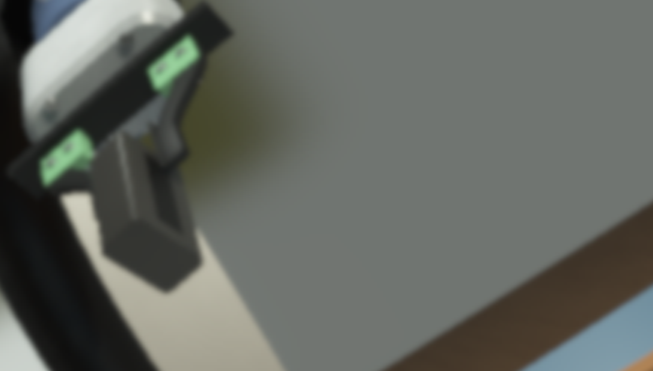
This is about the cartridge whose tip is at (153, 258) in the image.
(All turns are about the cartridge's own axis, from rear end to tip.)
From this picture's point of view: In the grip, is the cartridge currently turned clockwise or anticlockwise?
Anticlockwise

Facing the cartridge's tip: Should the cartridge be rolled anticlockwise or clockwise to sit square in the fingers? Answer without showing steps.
Clockwise

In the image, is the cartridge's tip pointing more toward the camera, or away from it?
Toward

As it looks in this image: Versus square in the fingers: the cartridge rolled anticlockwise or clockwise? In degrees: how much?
Anticlockwise, 8 deg
